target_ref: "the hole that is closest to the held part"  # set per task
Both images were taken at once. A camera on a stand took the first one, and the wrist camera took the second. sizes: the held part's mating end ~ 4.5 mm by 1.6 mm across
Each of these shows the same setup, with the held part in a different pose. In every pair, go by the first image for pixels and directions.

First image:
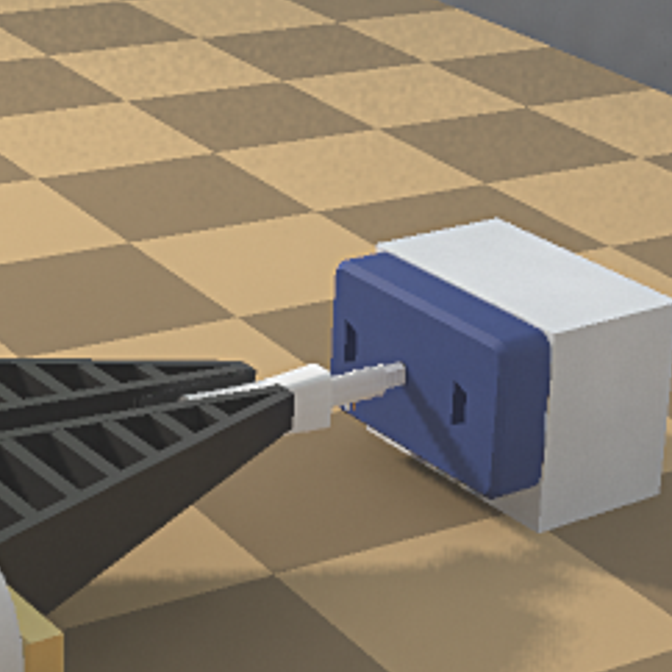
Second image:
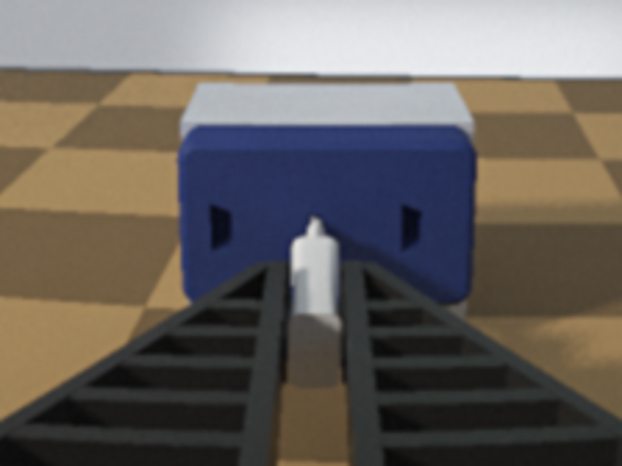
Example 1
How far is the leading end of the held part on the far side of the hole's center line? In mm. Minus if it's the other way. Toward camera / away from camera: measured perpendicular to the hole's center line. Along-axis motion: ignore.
0
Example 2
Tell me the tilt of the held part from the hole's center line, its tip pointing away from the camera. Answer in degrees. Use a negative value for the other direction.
0
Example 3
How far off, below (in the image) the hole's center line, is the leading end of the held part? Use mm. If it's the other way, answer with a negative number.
0
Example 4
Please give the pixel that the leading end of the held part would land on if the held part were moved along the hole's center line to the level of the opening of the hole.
[403, 374]

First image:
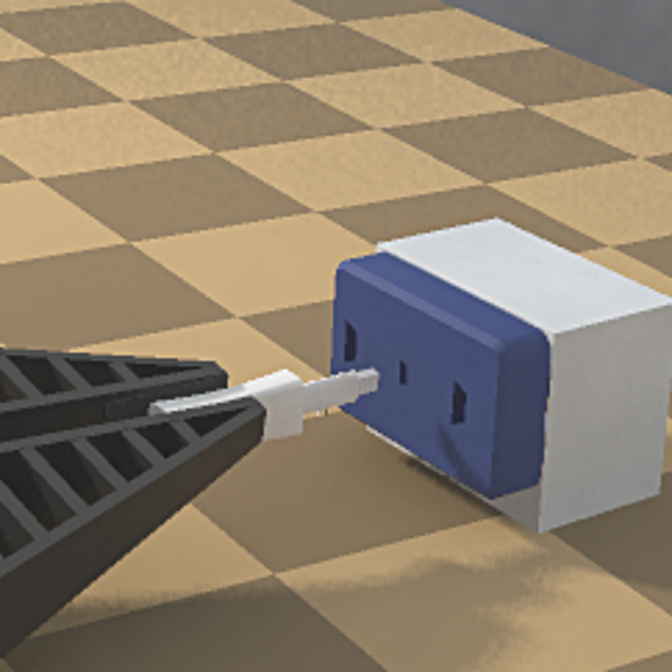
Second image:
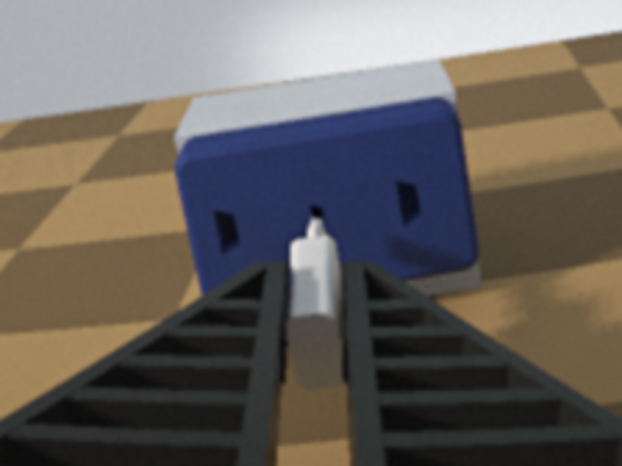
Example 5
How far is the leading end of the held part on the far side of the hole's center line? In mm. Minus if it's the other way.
0
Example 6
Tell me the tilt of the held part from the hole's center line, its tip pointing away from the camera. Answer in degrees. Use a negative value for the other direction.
0
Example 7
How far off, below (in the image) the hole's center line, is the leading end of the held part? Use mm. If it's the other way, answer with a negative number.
0
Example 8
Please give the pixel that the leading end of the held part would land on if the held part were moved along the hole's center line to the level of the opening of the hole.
[403, 373]

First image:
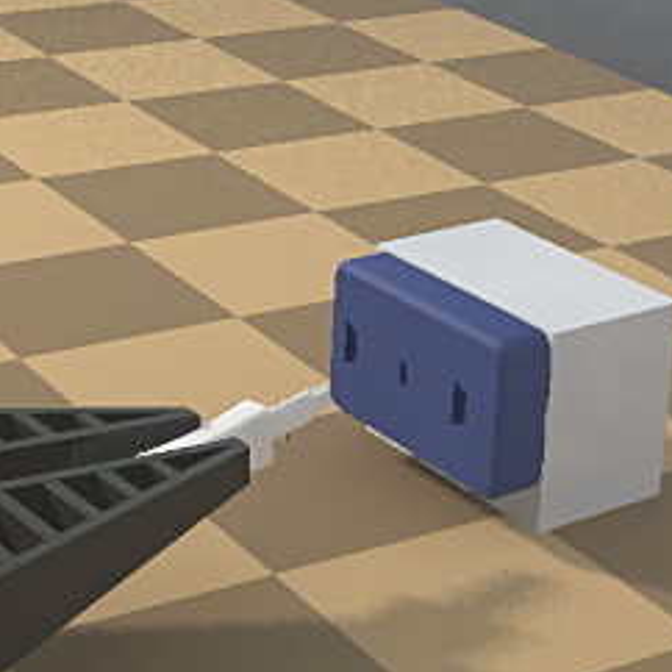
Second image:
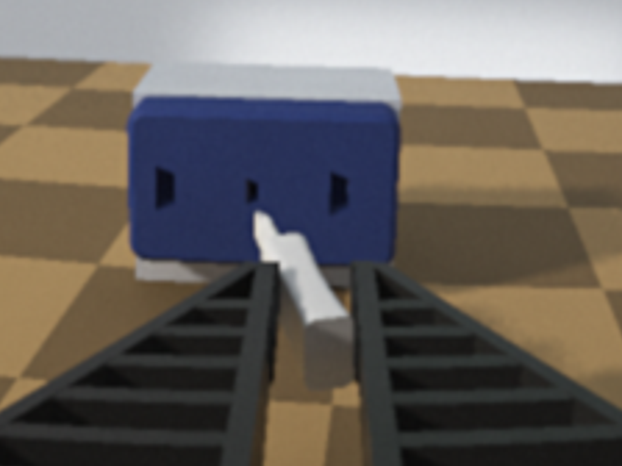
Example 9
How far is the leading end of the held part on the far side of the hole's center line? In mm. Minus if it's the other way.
-3
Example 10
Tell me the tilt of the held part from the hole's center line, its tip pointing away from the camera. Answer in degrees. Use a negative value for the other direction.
+11
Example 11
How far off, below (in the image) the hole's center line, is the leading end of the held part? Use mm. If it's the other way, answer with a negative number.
0
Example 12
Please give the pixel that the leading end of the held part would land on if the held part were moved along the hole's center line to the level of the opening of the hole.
[411, 374]

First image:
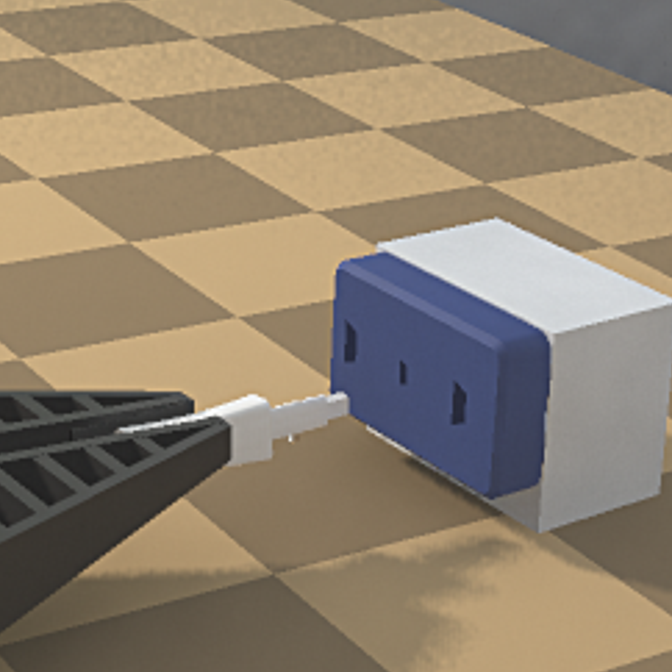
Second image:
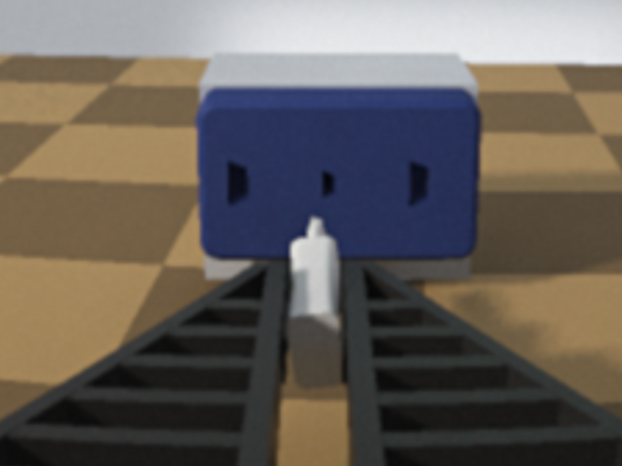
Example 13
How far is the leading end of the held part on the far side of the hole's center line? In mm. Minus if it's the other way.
+4
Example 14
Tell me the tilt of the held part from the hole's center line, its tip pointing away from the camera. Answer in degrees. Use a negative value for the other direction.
0
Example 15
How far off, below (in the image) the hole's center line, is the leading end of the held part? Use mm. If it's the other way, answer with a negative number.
+3
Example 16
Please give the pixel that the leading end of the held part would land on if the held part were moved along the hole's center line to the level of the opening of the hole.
[395, 391]

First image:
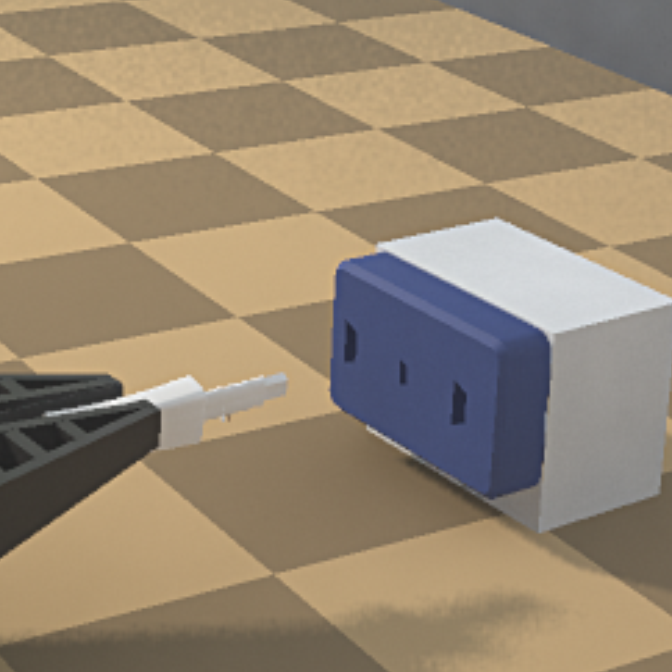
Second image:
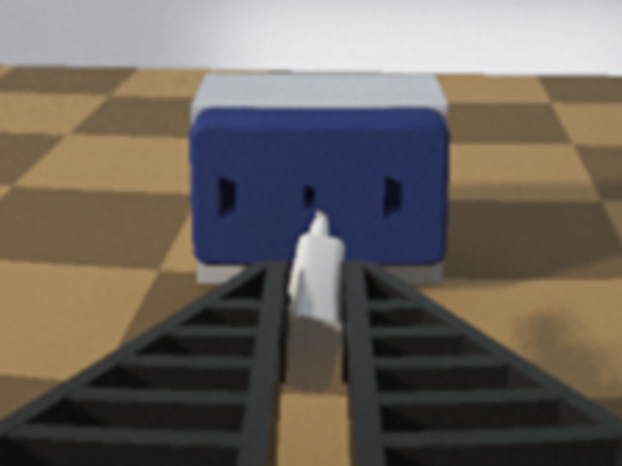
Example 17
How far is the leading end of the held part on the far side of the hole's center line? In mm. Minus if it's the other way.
-4
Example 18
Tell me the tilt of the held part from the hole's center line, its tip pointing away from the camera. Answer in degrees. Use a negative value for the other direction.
-2
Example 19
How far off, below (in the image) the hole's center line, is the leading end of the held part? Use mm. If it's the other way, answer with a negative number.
-3
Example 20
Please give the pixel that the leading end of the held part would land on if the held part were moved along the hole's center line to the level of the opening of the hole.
[411, 353]
